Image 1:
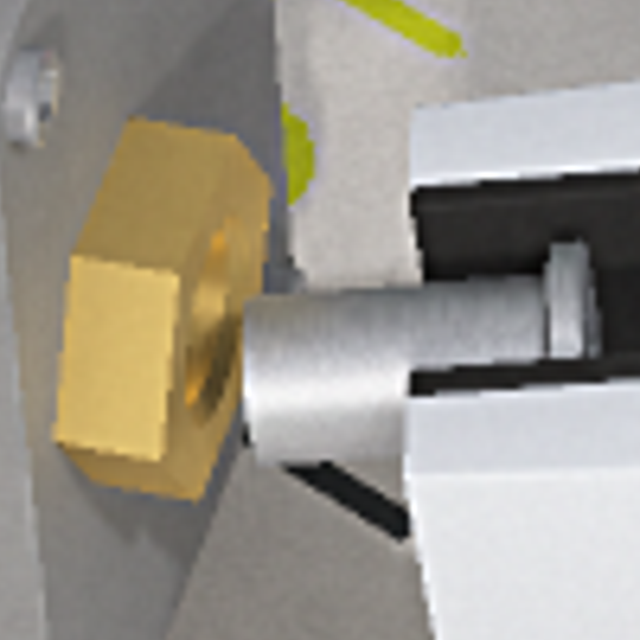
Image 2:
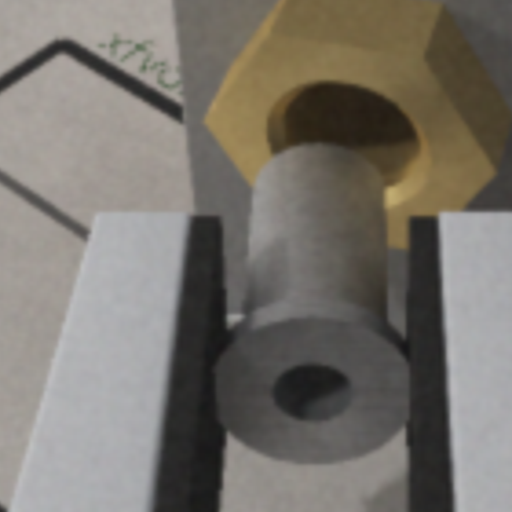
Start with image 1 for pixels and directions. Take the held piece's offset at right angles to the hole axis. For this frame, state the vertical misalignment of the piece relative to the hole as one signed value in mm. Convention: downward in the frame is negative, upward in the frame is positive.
-3.6 mm
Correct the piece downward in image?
No
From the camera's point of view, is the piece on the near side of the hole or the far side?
The far side.
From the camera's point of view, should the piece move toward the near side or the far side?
Toward the near side.
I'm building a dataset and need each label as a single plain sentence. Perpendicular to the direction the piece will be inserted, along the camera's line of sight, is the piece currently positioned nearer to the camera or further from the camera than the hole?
It is positioned further from the camera.
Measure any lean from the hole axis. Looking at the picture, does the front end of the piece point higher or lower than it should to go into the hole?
lower
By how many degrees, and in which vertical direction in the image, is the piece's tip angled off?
14.6° down
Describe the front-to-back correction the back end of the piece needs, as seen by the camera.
Leaning toward the camera
